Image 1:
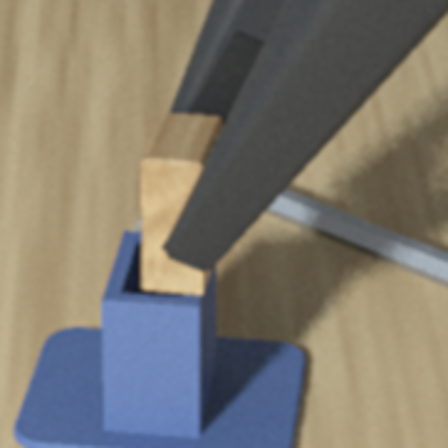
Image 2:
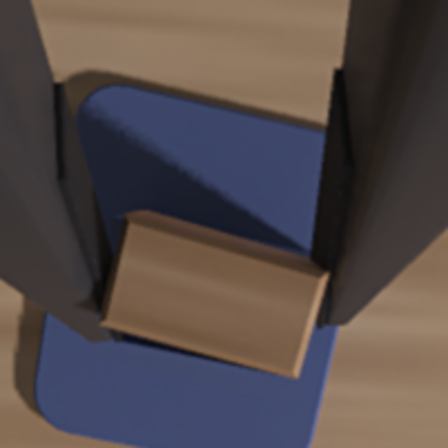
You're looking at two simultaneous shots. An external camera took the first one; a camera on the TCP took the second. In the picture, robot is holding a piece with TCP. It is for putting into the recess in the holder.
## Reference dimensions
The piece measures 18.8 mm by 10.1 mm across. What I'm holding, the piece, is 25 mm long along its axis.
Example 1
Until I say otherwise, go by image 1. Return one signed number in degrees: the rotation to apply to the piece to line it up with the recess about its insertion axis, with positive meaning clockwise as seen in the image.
-3.6
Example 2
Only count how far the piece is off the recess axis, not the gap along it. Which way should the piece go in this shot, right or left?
It should go left.
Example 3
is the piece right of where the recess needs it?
yes
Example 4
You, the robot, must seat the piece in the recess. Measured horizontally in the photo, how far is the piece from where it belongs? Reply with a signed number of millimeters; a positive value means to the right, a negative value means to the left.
+4 mm
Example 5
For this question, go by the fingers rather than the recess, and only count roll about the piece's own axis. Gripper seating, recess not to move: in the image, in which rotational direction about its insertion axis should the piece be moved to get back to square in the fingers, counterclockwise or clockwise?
Counterclockwise
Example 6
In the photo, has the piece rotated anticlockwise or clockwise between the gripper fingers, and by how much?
It has rotated 19.5° clockwise between the fingers.
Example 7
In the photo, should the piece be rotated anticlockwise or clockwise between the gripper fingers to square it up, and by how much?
It should be rotated 19.5° anticlockwise between the fingers.
